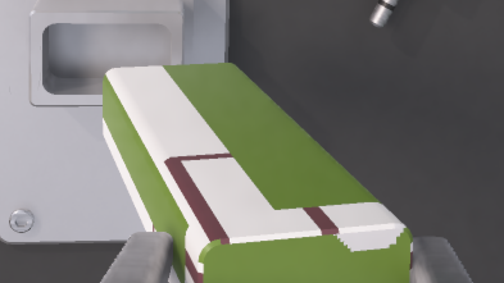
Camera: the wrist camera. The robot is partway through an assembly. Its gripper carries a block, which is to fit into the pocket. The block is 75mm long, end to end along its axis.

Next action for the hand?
Swing the block's rear end 9.4° left, pivoting on its tip. Shift the block 11.1 mm left and 1.6 mm toward the top of the picture. Then guide it straight in.
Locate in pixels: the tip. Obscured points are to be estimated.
[172, 102]
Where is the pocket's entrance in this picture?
[107, 59]
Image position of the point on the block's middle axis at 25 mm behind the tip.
[204, 146]
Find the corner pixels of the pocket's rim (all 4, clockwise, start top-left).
[42, 23], [171, 23], [170, 94], [42, 94]
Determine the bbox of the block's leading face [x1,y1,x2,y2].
[105, 64, 237, 141]
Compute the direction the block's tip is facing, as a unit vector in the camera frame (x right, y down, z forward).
[-0.29, -0.13, 0.95]
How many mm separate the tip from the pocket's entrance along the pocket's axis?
Can't tell exactly when looking along the axis: about 7 to 29 mm. A side view would settle it.
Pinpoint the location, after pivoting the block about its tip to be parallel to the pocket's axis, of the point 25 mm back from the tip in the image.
[174, 150]
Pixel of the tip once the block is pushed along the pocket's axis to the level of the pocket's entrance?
[170, 66]
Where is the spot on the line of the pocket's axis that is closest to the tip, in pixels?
[100, 94]
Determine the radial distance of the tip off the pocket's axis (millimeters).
11.2 mm
